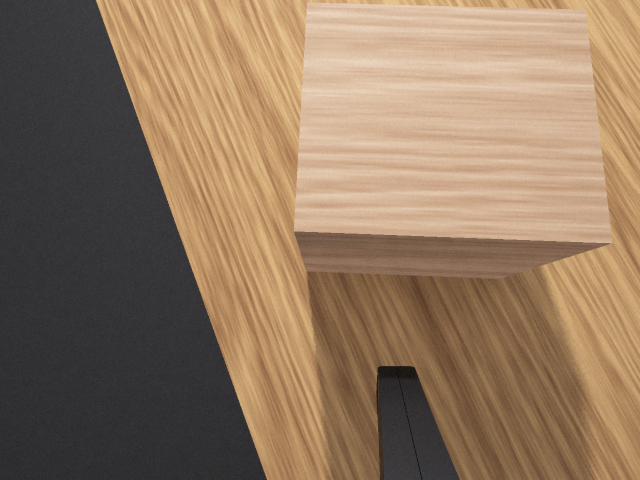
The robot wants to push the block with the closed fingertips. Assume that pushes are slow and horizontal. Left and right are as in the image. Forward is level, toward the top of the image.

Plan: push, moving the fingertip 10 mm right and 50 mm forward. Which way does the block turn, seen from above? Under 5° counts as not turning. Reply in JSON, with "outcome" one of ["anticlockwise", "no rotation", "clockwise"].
{"outcome": "no rotation"}

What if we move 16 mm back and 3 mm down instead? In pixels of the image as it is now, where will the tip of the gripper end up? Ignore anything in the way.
(394, 433)

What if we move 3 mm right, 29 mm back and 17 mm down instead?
(397, 468)

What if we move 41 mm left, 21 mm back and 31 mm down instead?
(265, 429)

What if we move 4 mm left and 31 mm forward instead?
(376, 269)
